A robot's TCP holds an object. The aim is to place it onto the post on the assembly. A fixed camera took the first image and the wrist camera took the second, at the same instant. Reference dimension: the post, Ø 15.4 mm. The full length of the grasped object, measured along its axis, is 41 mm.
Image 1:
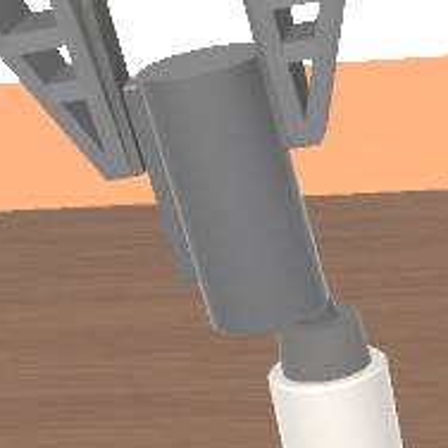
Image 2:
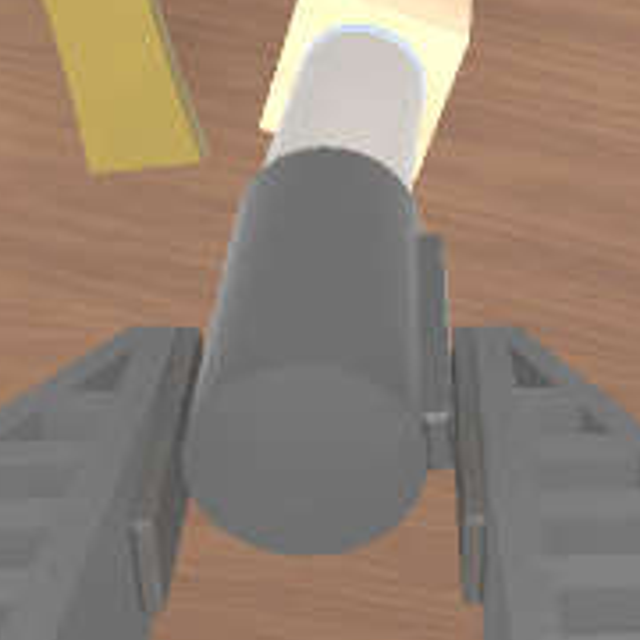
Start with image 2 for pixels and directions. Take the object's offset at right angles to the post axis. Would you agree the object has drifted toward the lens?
Yes

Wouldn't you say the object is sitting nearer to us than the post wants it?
Yes

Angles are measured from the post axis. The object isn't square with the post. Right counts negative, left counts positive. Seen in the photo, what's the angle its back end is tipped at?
-4°
